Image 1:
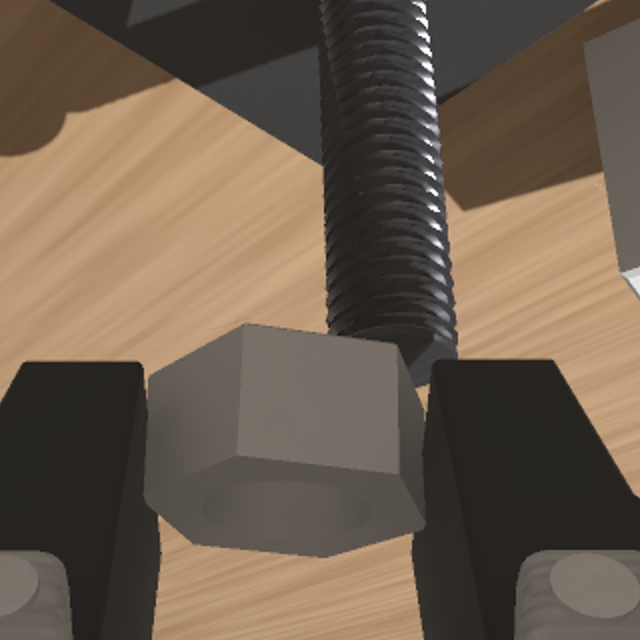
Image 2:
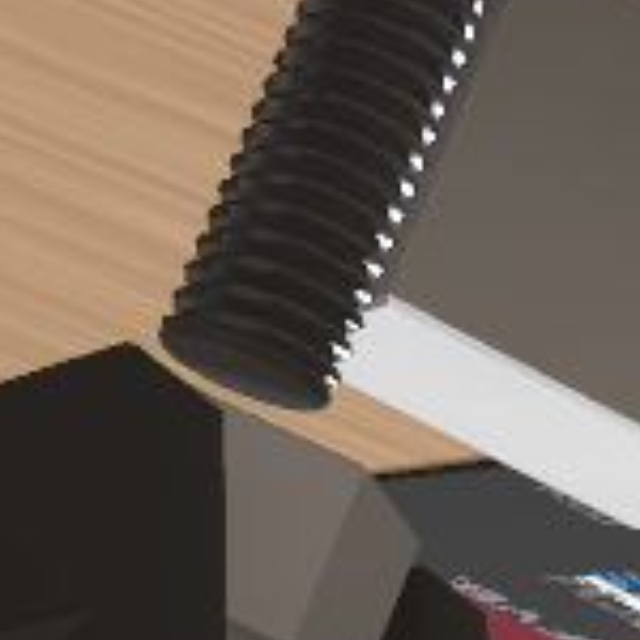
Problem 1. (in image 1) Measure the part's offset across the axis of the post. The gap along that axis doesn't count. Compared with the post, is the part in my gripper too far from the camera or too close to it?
It's too close to the camera.
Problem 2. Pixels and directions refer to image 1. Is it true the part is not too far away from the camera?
Yes
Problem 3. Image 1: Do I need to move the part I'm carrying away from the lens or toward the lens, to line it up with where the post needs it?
I need to move it away from the lens.
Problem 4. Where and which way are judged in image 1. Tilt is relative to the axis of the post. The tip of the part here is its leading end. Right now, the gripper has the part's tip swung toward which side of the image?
Right
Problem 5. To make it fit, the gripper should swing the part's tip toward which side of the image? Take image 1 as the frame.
Left
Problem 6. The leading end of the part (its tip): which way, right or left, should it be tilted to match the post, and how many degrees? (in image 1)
Left, 2°
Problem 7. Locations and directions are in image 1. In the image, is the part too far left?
Yes
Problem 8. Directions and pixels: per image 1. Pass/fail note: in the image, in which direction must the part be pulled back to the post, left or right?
Right
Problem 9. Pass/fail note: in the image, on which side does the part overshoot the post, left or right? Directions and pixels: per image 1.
Left
